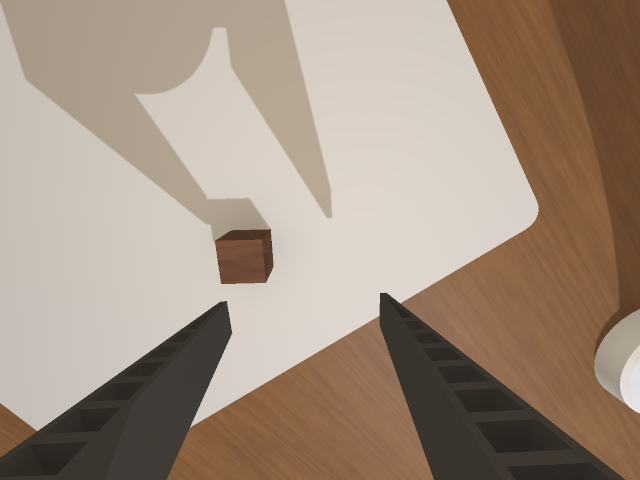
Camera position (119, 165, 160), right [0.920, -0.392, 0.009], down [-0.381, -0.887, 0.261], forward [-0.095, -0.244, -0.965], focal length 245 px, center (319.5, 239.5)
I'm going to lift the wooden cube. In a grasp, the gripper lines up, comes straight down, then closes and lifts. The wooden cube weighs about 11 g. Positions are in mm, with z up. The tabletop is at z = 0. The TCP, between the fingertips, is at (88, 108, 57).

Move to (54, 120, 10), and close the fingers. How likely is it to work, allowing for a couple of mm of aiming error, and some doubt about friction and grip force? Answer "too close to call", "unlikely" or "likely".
likely
